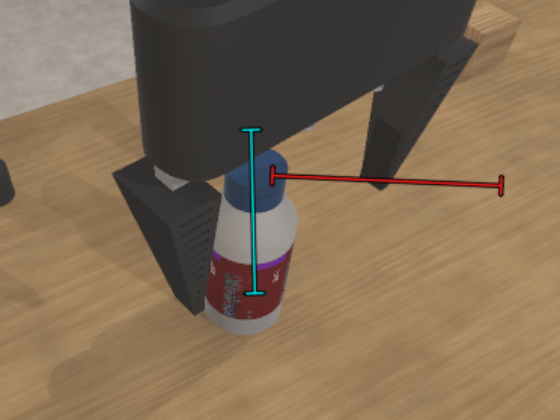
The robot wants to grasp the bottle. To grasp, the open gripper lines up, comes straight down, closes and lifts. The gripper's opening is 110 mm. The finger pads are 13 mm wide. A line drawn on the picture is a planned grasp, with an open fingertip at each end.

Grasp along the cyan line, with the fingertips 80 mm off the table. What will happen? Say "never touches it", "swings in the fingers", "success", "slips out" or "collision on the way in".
success
